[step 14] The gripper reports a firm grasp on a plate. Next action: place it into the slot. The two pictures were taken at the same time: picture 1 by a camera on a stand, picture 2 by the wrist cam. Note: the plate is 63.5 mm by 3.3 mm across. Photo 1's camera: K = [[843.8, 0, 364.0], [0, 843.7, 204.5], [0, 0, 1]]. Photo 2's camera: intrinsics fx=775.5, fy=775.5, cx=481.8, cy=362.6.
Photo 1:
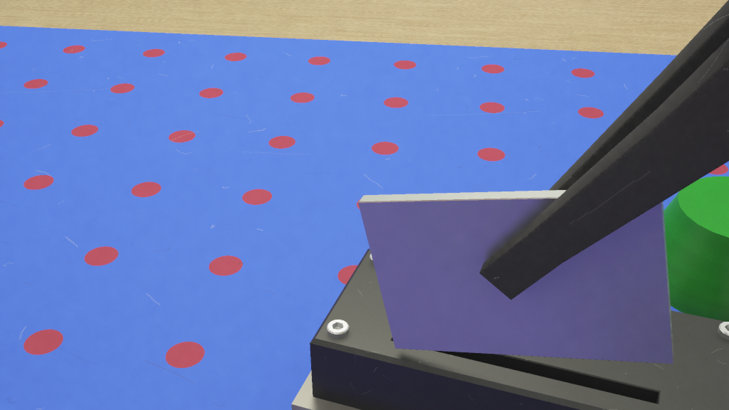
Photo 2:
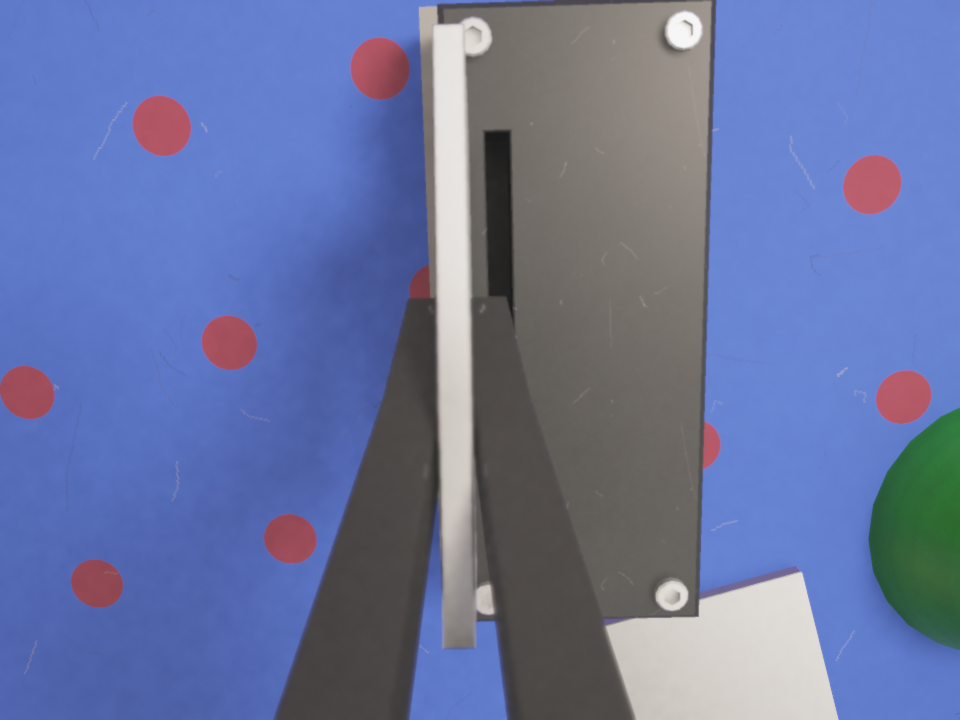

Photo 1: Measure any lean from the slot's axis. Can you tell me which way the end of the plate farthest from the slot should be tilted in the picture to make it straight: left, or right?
Right

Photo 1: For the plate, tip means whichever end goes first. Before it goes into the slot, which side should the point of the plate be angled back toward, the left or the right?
It should be angled back toward the left.

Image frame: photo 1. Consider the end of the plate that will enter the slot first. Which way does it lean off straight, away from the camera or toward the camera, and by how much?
Toward the camera, 3°

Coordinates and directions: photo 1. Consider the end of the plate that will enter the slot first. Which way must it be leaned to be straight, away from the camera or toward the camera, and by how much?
Away from the camera, 3°

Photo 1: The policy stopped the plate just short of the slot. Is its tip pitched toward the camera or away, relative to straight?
Its tip is pitched toward the camera.

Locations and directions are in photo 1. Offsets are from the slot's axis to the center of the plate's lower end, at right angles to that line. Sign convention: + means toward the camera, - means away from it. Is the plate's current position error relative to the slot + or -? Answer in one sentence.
The error is +.

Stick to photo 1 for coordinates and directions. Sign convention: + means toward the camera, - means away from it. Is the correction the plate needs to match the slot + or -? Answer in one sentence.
The correction is -.

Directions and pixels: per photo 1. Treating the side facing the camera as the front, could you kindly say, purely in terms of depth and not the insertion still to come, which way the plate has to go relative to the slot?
Toward the back

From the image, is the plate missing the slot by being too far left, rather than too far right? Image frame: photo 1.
No

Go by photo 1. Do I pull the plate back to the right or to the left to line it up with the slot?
left

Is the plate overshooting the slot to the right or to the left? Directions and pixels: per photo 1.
right
